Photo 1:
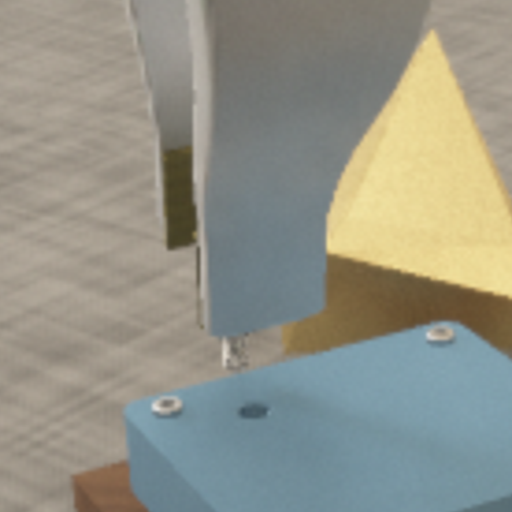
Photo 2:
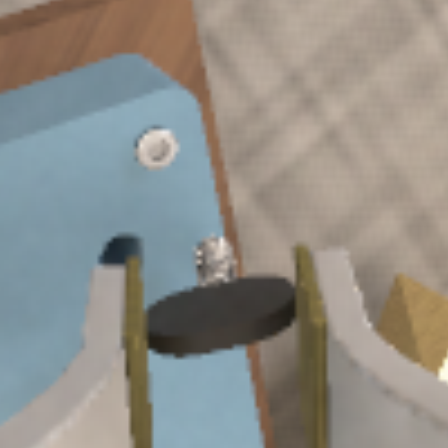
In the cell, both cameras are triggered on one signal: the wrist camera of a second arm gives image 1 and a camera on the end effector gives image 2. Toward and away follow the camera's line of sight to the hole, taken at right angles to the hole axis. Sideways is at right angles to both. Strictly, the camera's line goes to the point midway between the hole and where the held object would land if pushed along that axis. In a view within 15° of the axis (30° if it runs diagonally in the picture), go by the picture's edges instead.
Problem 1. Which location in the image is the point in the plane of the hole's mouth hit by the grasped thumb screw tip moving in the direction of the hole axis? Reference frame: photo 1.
(237, 383)
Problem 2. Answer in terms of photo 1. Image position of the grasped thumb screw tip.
(235, 361)
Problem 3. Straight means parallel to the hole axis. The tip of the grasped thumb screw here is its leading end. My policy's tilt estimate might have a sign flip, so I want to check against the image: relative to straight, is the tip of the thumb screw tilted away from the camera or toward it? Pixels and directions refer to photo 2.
The tip is tilted away from the camera.
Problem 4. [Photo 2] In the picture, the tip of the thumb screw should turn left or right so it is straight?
left
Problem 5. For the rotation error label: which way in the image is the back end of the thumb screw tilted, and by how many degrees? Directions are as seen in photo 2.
Left, 15°
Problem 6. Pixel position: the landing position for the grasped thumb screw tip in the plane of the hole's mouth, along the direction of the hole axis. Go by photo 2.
(200, 240)
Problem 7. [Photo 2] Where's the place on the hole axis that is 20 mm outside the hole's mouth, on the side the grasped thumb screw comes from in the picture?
(201, 343)
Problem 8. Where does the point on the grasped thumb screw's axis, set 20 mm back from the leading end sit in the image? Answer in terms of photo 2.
(222, 337)
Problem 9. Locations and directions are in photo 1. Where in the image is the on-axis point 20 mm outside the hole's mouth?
(247, 275)
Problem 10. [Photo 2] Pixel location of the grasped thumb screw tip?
(214, 253)
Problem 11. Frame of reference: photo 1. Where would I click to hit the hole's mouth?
(254, 409)
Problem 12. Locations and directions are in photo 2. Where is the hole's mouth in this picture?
(123, 256)
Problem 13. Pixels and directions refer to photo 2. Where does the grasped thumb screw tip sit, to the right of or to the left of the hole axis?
right
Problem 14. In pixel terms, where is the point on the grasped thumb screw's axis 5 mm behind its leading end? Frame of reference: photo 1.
(235, 337)
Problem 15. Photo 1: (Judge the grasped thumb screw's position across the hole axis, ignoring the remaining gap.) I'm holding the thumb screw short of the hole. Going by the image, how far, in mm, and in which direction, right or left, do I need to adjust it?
2.2 mm, right
